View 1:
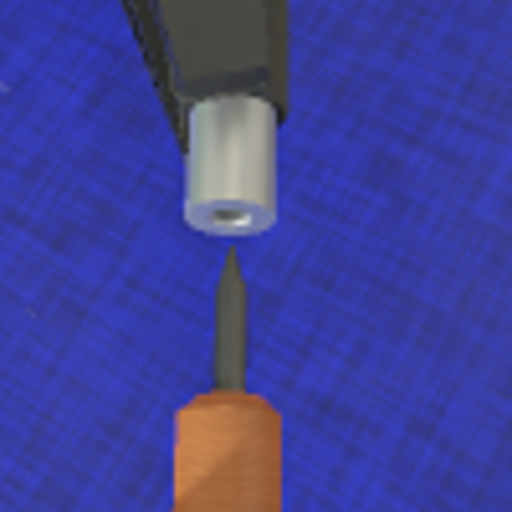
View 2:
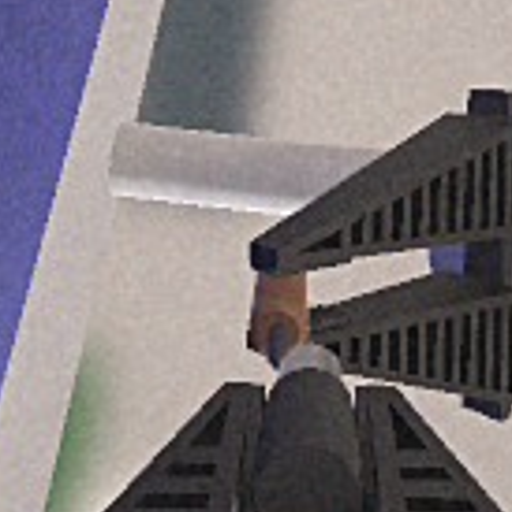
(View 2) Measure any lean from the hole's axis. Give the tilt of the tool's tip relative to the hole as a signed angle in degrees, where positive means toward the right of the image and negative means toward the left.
+2°

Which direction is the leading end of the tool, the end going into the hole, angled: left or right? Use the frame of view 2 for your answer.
right

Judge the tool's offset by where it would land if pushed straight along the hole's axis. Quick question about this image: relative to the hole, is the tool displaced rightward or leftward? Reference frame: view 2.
It's displaced leftward.
